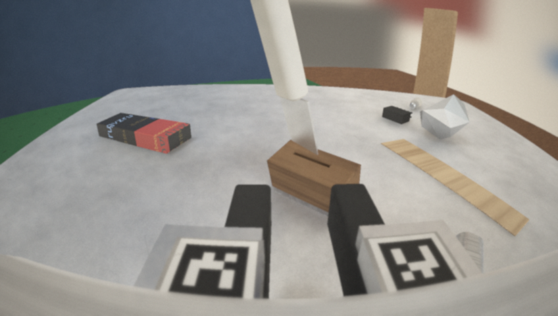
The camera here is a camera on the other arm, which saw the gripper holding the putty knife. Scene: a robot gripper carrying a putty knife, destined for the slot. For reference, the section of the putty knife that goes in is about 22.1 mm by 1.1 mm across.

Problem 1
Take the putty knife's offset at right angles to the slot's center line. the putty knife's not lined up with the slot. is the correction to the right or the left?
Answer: to the right
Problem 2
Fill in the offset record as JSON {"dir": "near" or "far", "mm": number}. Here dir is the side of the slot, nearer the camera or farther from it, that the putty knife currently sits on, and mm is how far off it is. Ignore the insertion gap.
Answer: {"dir": "far", "mm": 1.8}
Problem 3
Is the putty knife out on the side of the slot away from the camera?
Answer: Yes
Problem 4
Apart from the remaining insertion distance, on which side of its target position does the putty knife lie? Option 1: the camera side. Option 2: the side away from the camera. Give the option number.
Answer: 2
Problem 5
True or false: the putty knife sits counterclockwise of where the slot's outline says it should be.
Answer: False.
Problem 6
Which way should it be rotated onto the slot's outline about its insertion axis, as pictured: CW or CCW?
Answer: CCW
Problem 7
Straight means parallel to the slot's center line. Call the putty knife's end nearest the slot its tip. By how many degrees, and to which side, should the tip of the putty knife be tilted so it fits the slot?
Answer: 6° to the left
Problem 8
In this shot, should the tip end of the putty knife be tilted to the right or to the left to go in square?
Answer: It should be tilted to the left.
